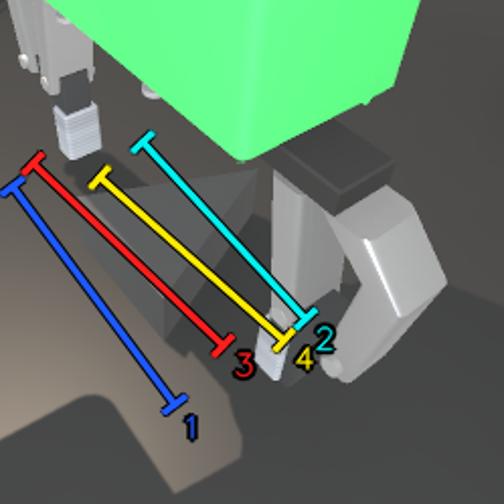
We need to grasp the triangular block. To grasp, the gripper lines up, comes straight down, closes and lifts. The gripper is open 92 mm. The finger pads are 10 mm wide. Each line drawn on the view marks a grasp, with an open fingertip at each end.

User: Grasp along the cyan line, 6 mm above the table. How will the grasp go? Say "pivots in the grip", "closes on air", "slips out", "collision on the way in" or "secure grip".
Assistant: secure grip
